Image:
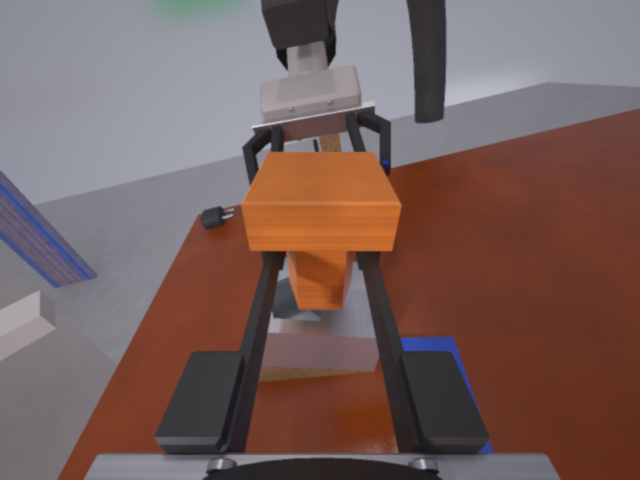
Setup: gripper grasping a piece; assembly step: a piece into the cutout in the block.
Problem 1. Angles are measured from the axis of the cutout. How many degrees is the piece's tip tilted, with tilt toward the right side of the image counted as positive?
4°
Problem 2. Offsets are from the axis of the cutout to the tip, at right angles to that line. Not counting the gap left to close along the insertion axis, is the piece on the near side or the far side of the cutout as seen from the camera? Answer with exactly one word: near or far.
near
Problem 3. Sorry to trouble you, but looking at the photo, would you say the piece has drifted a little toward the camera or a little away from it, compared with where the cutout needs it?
toward
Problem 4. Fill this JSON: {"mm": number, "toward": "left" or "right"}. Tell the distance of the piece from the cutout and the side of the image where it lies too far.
{"mm": 13.0, "toward": "right"}
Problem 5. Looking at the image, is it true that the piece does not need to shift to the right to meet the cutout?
Yes
